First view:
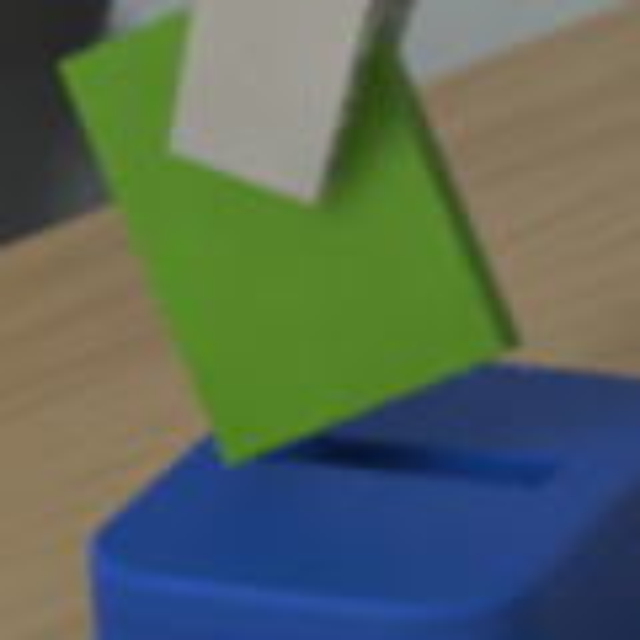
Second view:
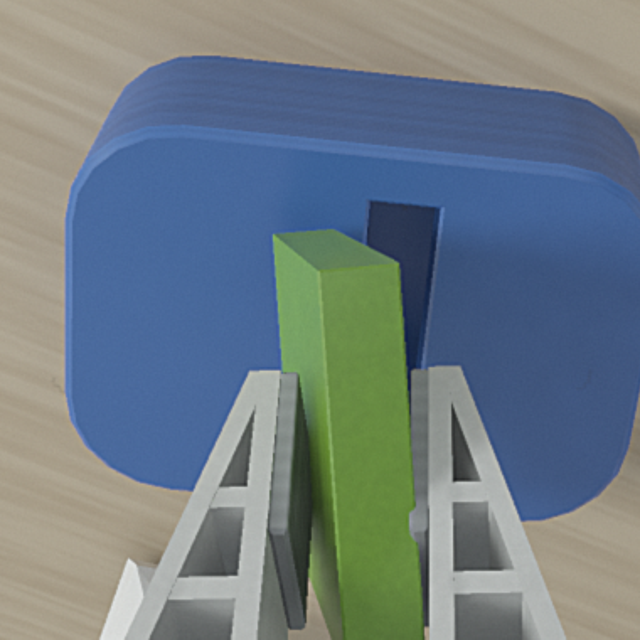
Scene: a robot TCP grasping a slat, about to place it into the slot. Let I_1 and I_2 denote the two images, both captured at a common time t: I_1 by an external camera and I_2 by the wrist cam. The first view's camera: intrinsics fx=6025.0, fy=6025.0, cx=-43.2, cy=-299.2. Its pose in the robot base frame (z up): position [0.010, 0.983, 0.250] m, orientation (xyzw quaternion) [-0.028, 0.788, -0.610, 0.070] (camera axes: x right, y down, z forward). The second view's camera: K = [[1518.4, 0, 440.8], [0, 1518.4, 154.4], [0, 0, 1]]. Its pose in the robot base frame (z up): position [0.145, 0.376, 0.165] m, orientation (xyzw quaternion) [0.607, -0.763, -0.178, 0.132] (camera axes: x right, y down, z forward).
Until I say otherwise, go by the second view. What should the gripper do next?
Swing the slat's tail end 8 degrees left and 26 degrees farther from the camera, pivoting on its leading end. Roll it 8 degrees clockwise, as seen from its tail end. Move the slat 8 mm right and 1 mm closer to the camera. Then push it straight in.
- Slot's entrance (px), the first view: (400, 457)
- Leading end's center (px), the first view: (375, 406)
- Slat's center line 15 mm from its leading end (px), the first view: (316, 268)
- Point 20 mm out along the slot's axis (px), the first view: (389, 272)
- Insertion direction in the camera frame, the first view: [0.08, 0.97, 0.24]
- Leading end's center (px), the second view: (313, 381)
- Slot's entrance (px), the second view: (390, 337)
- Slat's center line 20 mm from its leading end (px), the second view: (335, 415)
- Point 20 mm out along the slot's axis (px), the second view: (381, 445)
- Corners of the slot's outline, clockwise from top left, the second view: (369, 202), (440, 209), (410, 461), (344, 455)
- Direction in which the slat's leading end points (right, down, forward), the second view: [-0.19, -0.01, 0.98]
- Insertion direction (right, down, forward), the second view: [0.01, -0.43, 0.90]
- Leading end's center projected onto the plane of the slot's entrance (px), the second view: (320, 338)
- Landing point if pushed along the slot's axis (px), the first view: (380, 485)
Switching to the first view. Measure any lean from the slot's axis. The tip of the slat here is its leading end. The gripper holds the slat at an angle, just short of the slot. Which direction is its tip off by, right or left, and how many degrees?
Right, 19 degrees
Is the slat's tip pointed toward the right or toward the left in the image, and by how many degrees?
Toward the right, 19°
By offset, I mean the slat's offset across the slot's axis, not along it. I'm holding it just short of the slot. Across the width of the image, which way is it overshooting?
To the left.
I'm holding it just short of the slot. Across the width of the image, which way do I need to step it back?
To the right.
